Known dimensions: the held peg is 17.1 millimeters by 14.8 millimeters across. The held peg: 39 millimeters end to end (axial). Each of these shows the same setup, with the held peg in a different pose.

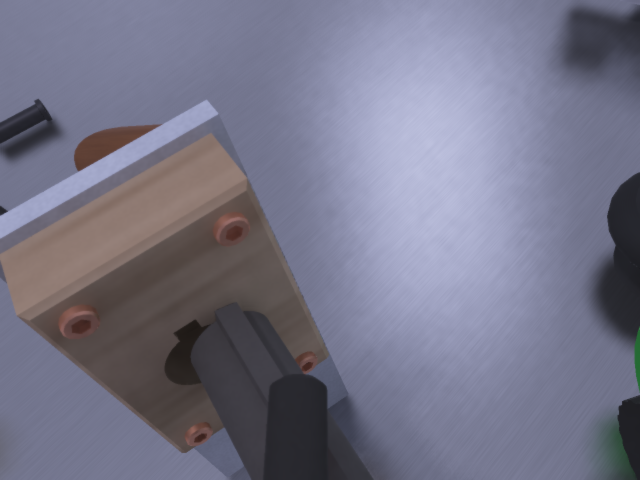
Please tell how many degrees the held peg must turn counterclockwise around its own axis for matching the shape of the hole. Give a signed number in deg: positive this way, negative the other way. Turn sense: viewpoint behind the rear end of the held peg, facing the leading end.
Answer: 15

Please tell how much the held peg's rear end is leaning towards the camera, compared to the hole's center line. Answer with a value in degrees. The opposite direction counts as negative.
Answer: 0

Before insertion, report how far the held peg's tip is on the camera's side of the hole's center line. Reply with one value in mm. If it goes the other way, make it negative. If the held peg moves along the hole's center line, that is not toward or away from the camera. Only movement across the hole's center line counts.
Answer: 1

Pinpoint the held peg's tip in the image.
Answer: [229, 339]

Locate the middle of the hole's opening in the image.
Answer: [207, 354]

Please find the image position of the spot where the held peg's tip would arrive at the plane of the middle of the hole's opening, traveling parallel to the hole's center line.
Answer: [229, 339]

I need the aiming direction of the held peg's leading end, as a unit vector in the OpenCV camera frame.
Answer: [-0.50, -0.60, 0.62]

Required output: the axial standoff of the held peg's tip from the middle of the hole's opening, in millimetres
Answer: 0 mm

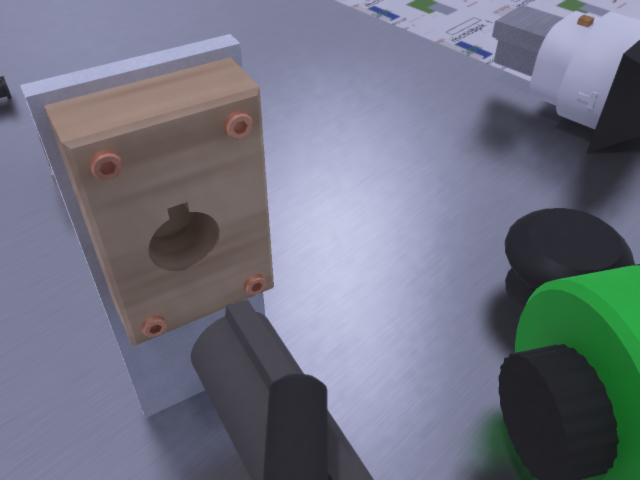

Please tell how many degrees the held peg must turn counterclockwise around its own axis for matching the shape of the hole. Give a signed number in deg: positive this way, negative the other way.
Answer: 12

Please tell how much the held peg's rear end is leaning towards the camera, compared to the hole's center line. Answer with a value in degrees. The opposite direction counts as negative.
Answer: 0

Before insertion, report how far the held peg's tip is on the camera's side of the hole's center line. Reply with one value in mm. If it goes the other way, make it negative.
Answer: 2

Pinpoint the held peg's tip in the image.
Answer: [229, 339]

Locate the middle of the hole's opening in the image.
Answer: [185, 242]

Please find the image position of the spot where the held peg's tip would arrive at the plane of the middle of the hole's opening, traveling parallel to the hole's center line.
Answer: [173, 242]

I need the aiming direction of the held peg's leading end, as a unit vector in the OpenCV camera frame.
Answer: [-0.50, -0.60, 0.62]

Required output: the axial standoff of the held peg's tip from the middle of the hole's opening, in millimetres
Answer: 28 mm

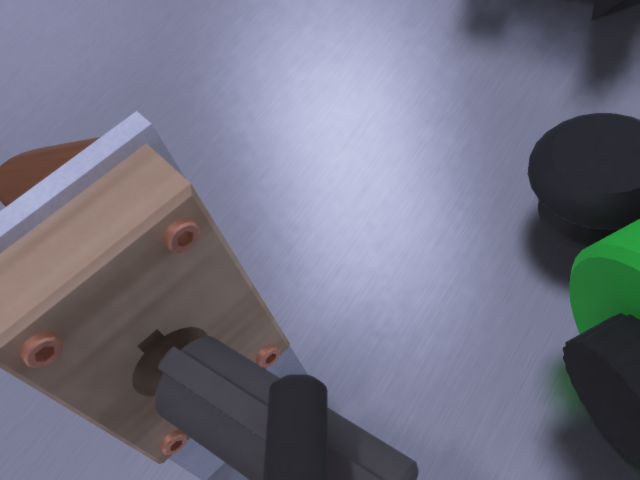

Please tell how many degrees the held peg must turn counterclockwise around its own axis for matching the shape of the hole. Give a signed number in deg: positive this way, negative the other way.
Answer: -2

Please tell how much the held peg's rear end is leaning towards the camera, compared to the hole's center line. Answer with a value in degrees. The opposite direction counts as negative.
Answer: -4

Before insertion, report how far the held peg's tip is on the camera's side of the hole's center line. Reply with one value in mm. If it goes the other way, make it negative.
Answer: 3

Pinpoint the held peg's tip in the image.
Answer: [185, 374]

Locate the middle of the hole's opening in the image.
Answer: [172, 362]

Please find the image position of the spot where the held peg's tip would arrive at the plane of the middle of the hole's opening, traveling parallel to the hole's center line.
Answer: [167, 351]

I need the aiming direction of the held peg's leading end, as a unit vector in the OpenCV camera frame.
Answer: [-0.82, -0.40, 0.40]

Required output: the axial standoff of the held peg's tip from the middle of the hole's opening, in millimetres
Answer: 6 mm

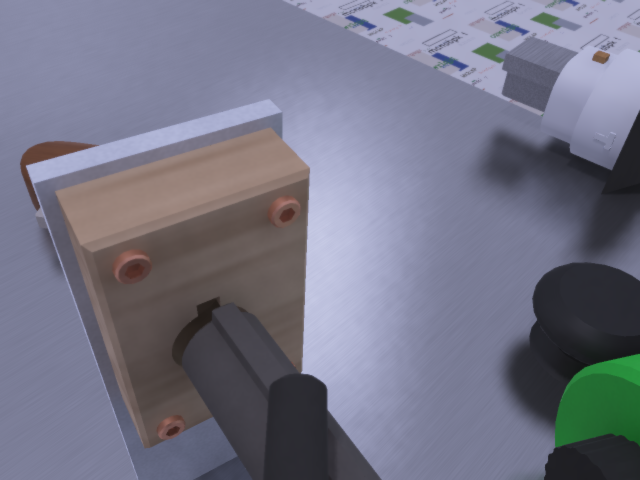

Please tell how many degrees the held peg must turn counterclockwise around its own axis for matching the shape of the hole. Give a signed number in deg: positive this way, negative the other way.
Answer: 4

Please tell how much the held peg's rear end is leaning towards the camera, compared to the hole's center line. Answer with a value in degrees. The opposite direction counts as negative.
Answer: -2

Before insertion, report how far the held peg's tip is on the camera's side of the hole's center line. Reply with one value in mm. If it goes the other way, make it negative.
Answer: 2

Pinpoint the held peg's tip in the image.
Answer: [219, 341]

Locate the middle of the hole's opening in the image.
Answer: [212, 338]

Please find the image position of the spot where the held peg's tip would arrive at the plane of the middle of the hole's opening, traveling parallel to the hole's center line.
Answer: [212, 329]

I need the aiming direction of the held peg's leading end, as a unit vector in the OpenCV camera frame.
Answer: [-0.57, -0.60, 0.56]

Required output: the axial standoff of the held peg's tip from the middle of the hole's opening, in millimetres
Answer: 3 mm
